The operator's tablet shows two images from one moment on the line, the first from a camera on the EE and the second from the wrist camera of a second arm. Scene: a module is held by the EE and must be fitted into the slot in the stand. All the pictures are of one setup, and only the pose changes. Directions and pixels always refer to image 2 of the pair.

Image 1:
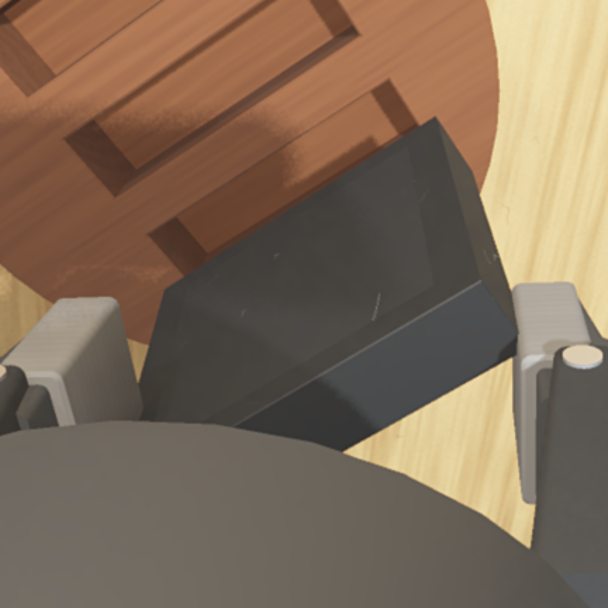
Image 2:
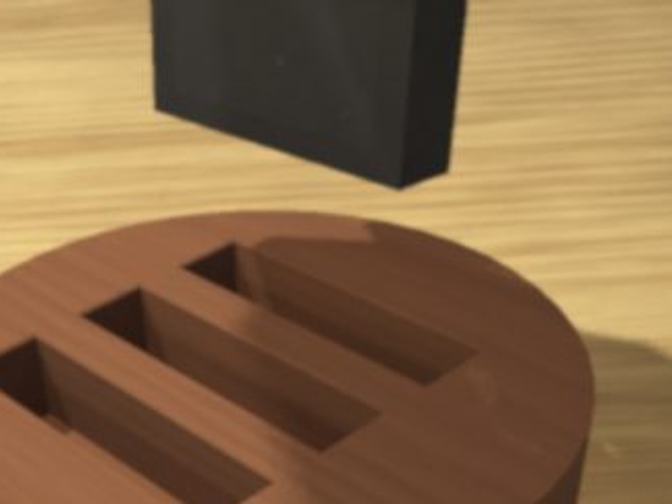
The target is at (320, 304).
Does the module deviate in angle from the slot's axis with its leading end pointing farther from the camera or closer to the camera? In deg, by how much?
closer, 5°
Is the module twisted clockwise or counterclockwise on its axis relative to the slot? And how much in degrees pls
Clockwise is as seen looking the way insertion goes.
0°
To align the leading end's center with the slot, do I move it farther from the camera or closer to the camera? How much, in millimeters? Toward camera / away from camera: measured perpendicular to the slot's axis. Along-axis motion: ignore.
closer, 7.9 mm

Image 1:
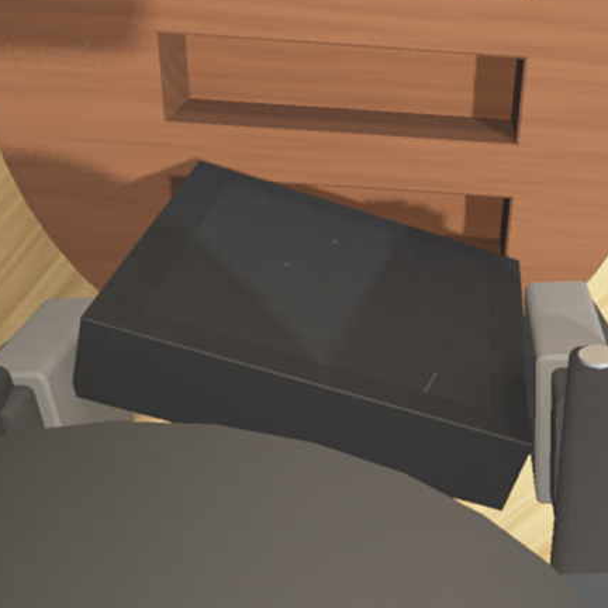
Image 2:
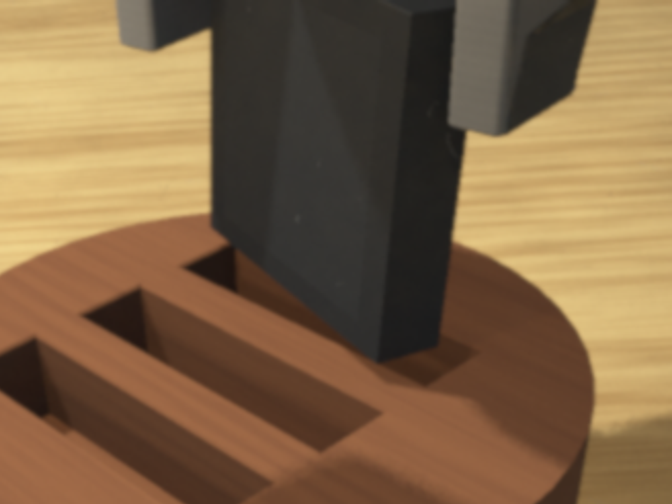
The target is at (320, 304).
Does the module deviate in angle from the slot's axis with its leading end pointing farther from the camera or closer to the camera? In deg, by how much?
closer, 2°
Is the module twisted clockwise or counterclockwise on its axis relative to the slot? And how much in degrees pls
clockwise, 15°
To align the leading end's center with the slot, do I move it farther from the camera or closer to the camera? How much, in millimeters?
closer, 3.1 mm
